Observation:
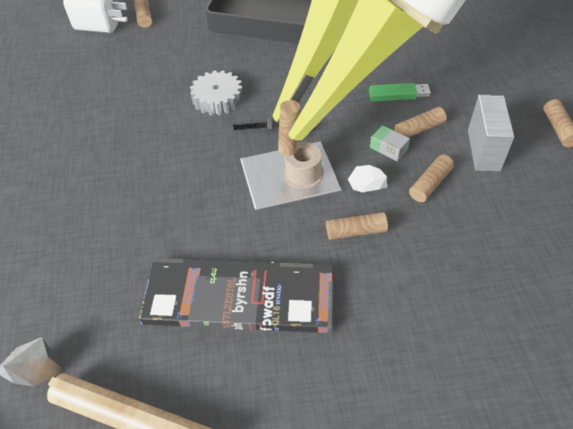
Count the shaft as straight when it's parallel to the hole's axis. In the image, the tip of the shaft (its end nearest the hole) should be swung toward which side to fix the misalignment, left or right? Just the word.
right
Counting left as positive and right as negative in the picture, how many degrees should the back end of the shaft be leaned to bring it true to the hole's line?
4°
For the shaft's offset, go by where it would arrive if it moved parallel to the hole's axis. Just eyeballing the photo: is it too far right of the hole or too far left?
It's too far left.
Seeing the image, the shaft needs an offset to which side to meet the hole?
The right
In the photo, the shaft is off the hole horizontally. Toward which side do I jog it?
The right side
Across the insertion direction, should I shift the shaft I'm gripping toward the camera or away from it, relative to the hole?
I should shift it toward the camera.
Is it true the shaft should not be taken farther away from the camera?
Yes
